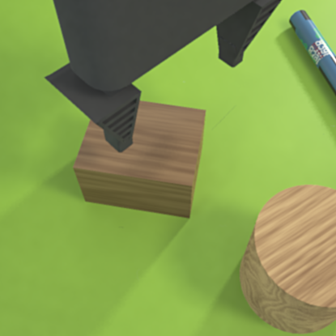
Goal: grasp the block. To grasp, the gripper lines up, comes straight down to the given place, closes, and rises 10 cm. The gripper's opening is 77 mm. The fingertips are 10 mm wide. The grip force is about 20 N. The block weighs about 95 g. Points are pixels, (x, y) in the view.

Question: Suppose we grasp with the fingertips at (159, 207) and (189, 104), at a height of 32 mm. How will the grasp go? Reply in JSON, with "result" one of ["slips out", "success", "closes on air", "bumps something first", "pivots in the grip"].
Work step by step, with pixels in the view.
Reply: Way in: clear.
The fingers overlap it by 9 mm from their tips.
Width at the pads: 55 mm
Once gripped, the pads press on it head-on.
Weight: about 95 g
Center of mass: (144, 156), 21 mm horizontally from the middle of where it's gripped
The pads can hold that.
Answer: {"result": "success"}
